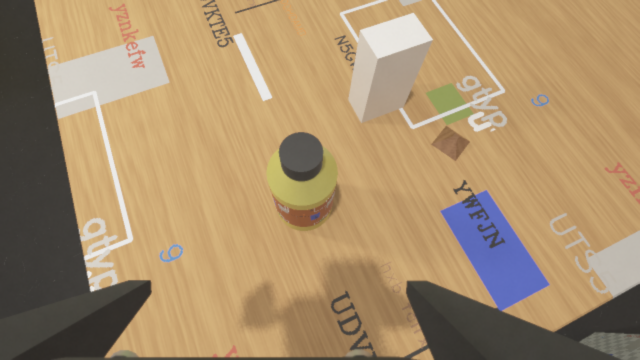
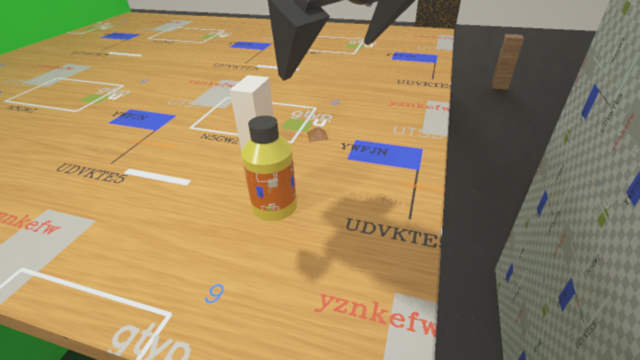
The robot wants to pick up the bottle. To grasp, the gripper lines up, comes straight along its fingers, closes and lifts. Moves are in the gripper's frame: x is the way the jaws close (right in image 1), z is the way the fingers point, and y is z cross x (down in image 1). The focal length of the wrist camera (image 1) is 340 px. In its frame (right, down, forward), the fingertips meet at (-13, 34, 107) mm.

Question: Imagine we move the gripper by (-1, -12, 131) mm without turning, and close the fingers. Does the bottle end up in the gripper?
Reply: No.
